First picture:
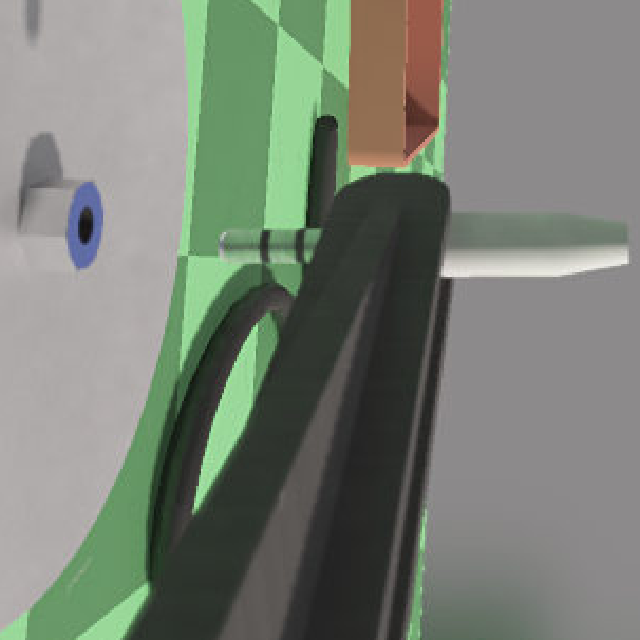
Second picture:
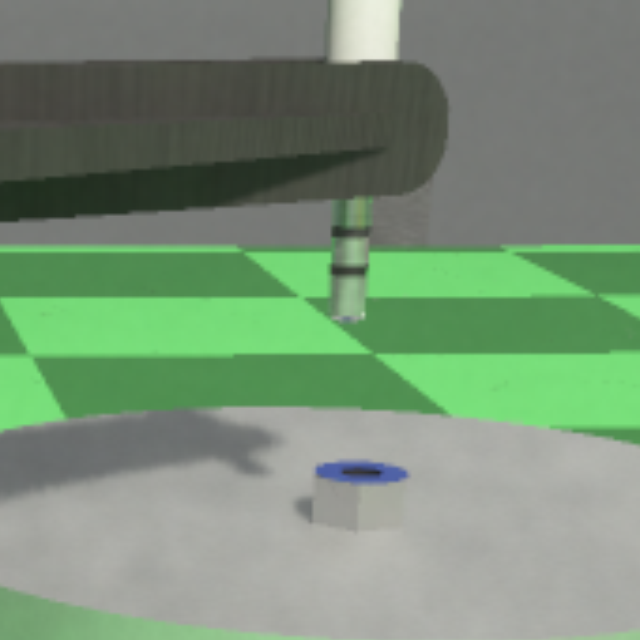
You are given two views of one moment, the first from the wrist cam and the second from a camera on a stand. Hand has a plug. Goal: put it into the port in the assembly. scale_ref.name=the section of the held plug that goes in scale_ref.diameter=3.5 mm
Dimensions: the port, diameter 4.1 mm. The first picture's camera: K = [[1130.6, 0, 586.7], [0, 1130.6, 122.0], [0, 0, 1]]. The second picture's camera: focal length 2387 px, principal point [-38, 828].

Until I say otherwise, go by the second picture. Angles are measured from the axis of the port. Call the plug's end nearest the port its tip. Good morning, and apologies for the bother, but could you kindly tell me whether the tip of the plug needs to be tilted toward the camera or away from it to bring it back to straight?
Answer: Away
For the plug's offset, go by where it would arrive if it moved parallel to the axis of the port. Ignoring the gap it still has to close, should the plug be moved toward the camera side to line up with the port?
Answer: No
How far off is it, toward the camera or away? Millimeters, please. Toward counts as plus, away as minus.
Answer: +2.4 mm
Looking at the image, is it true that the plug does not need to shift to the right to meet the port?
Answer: No
